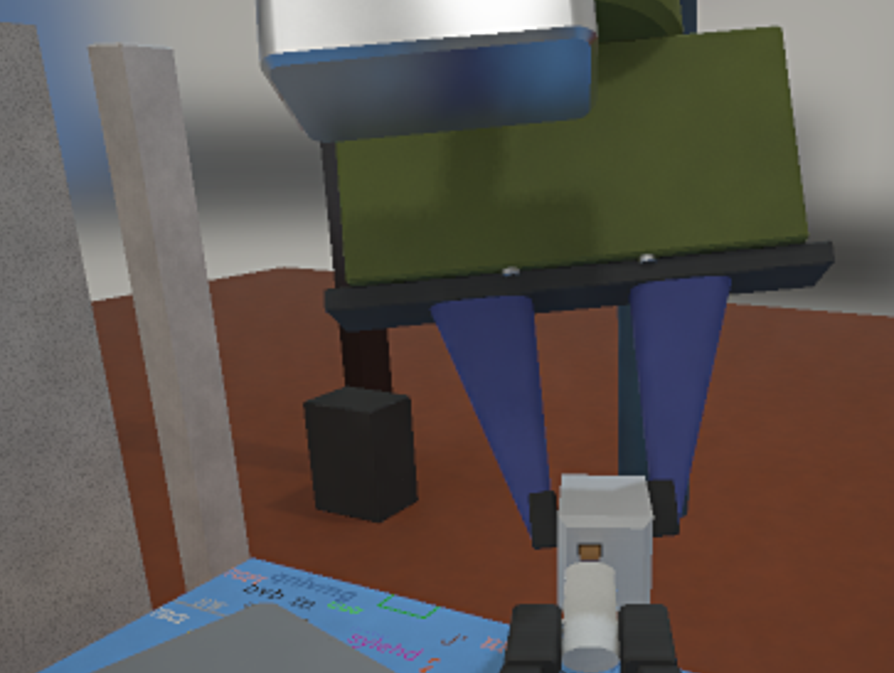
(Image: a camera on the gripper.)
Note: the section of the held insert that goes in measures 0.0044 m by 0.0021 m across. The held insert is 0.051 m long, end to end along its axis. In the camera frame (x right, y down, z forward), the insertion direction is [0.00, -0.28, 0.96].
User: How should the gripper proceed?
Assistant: It's lined up and straight, so slide it straight in.
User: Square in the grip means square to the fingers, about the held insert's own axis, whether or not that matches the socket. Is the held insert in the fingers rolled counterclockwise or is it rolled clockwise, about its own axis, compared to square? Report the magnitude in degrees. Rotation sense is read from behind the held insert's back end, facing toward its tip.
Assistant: Unclear from this view: probably between 15.0 degrees clockwise and 18.0 degrees counterclockwise. A closer look or another angle would help.
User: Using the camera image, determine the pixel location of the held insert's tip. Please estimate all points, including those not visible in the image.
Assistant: (589, 550)
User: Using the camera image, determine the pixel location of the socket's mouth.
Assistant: (589, 550)
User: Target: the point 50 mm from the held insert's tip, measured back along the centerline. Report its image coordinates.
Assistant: (590, 656)
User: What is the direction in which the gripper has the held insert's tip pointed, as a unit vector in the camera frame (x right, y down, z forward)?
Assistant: [0.00, -0.29, 0.96]
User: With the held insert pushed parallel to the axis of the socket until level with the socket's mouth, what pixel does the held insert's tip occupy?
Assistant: (589, 550)
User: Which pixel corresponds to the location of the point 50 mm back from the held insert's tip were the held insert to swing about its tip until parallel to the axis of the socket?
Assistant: (590, 655)
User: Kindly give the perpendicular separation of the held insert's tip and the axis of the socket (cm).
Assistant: 0.00 cm
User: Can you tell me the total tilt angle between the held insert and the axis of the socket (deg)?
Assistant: 0.2 degrees
